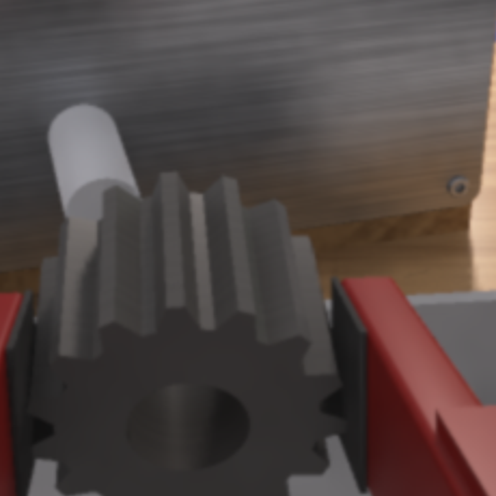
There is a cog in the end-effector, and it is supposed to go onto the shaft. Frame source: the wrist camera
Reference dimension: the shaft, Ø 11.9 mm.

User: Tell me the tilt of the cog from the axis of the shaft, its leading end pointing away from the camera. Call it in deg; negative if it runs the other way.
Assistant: -4

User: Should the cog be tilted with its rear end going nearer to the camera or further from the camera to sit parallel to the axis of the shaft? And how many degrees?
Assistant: 4 deg nearer

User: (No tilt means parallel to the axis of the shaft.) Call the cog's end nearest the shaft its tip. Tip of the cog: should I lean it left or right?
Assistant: Left.

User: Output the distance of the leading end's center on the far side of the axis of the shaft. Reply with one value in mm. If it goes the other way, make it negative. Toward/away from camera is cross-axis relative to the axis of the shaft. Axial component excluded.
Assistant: -8.3
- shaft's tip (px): [104, 212]
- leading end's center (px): [179, 286]
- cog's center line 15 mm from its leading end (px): [184, 374]
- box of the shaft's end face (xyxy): [65, 178, 142, 246]
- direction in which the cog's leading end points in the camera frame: [-0.06, -0.58, 0.81]
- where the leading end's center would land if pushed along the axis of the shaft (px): [131, 153]
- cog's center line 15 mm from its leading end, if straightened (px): [206, 360]
